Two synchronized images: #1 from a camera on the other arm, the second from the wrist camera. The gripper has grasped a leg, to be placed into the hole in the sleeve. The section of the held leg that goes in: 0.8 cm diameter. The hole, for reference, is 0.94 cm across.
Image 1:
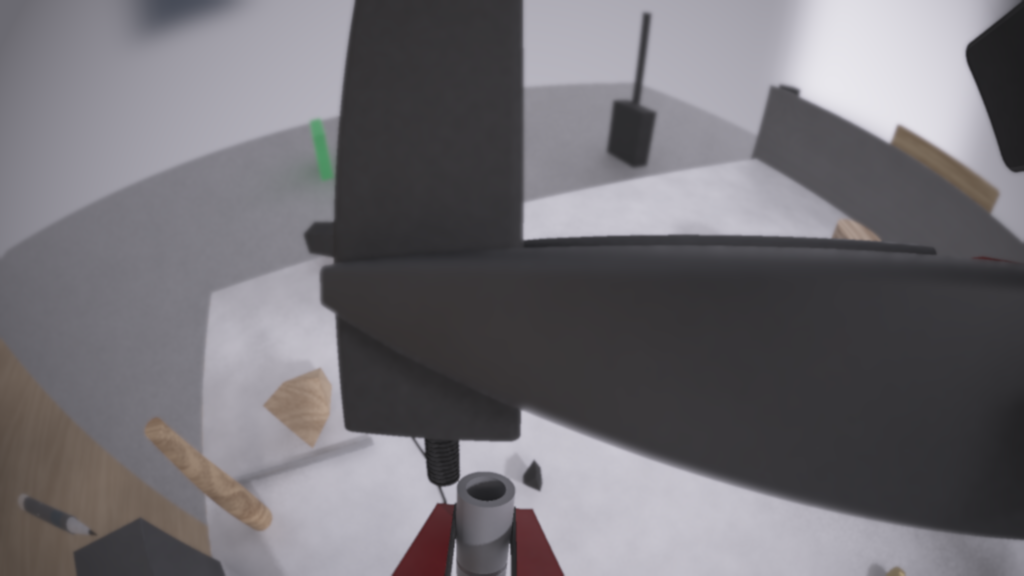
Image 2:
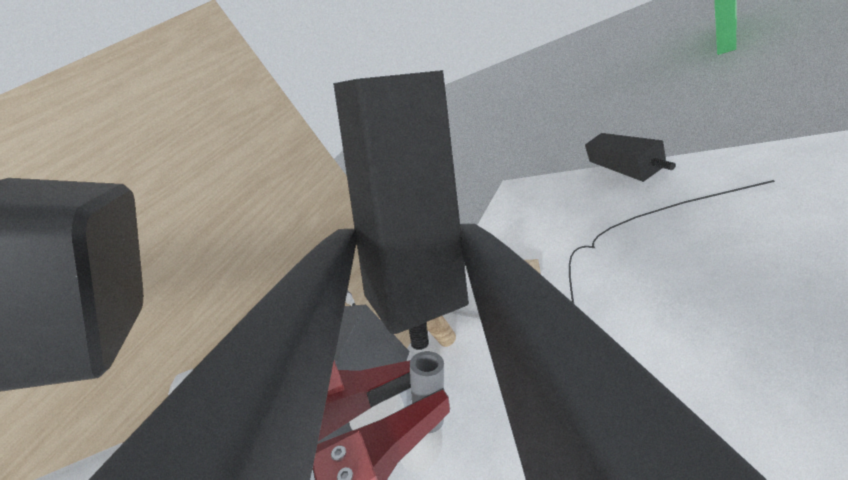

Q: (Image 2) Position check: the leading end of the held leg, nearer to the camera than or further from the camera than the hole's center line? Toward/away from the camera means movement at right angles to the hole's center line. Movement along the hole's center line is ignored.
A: Further

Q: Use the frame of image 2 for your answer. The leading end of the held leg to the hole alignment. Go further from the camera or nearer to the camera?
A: Nearer

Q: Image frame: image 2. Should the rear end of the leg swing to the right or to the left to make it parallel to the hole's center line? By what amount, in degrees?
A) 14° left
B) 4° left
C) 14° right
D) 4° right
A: D

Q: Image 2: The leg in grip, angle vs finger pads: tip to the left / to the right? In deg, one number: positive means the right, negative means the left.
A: 4

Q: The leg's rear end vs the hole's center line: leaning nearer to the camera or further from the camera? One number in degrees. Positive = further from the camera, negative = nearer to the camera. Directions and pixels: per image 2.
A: 0

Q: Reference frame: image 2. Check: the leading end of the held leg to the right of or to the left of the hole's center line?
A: Left

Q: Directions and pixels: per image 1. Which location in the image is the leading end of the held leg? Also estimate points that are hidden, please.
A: (443, 476)

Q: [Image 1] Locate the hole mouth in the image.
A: (486, 488)

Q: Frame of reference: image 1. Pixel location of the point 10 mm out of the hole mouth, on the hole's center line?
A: (488, 454)

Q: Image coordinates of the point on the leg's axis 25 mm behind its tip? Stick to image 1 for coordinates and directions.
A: (439, 385)

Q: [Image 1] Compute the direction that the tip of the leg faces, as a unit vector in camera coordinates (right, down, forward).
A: [-0.04, 0.96, 0.27]

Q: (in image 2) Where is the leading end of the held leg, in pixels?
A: (420, 344)

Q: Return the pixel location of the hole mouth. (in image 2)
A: (427, 363)

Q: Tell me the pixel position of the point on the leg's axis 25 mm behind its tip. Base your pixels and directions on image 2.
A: (413, 294)

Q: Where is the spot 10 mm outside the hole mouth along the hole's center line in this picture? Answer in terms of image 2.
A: (426, 343)

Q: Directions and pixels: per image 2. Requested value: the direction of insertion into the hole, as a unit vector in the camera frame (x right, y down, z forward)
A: [0.03, 0.91, 0.42]

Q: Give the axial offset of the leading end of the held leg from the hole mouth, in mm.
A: 1.1

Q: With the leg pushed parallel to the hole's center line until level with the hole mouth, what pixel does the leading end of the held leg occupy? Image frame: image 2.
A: (420, 346)

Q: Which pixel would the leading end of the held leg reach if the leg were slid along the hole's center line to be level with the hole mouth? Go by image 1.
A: (443, 480)
